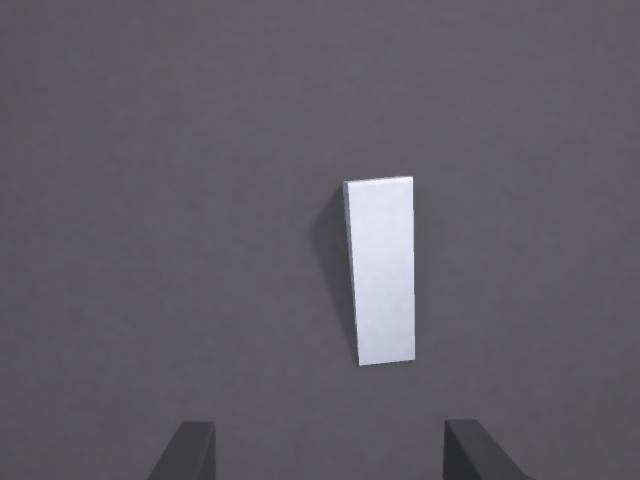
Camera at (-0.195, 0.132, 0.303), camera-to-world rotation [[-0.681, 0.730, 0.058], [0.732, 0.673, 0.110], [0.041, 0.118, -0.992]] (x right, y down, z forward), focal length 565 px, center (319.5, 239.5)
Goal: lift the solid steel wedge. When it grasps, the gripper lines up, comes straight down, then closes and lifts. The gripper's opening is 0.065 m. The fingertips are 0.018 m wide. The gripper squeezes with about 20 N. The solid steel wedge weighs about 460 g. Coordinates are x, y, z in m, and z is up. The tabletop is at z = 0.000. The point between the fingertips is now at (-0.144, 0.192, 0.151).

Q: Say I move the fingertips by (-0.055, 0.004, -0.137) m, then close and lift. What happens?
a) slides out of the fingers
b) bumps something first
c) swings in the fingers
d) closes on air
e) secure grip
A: e

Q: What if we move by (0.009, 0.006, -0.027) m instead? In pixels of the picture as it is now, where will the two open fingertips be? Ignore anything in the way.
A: (222, 441) and (416, 439)

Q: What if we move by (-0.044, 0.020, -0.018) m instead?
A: (365, 364) and (569, 362)

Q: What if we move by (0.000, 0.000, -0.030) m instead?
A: (228, 407) and (420, 406)

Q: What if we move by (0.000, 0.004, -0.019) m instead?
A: (232, 430) and (436, 428)

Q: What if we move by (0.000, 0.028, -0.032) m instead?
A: (291, 458) and (477, 456)
